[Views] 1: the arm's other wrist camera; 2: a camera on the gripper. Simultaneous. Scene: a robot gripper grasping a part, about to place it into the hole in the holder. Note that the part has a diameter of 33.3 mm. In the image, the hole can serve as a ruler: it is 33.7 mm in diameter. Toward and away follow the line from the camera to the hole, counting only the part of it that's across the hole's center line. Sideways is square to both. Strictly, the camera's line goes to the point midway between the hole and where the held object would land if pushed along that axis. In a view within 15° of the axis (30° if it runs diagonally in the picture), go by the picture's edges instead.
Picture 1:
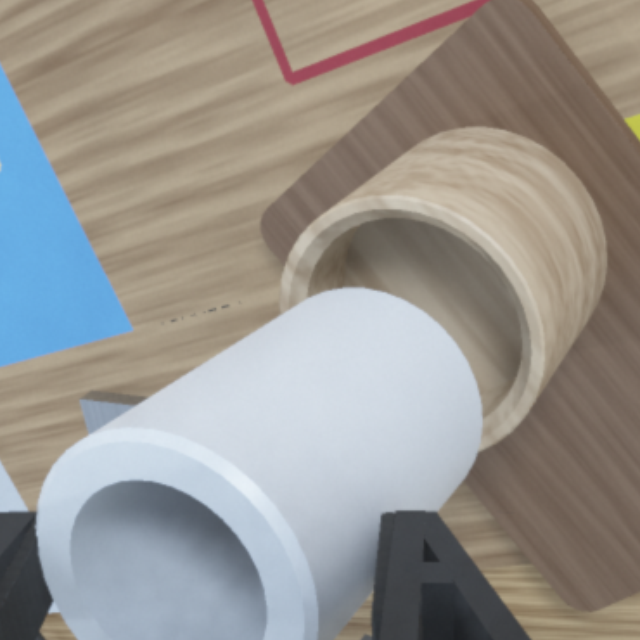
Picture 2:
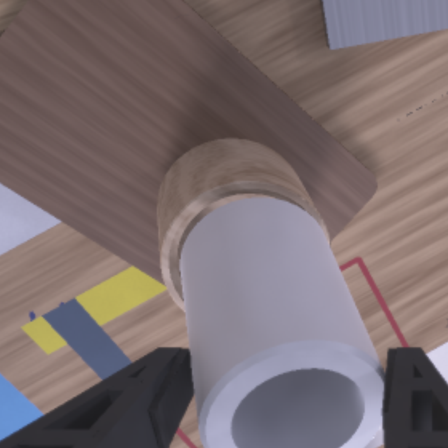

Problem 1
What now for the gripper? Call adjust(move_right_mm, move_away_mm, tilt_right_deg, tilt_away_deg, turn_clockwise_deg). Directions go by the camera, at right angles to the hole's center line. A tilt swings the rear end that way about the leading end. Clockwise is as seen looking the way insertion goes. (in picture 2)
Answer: adjust(-1.5, 5.1, 2, -6, 0)
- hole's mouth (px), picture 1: (405, 335)
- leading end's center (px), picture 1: (367, 405)
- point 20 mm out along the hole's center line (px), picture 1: (345, 399)
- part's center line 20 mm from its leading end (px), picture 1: (301, 464)
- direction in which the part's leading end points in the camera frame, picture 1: [0.38, -0.39, 0.84]
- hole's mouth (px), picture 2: (249, 261)
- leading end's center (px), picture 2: (257, 263)
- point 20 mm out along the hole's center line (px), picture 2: (262, 301)
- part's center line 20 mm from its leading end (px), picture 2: (271, 316)
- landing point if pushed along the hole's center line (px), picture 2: (249, 241)
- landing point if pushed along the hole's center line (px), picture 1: (401, 367)
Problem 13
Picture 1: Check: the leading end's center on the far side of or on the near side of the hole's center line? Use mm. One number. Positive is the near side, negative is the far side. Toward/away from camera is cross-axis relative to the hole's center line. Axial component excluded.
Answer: -5
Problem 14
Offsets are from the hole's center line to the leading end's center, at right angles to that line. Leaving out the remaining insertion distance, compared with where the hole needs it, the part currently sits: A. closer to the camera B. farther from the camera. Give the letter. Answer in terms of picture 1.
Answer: B
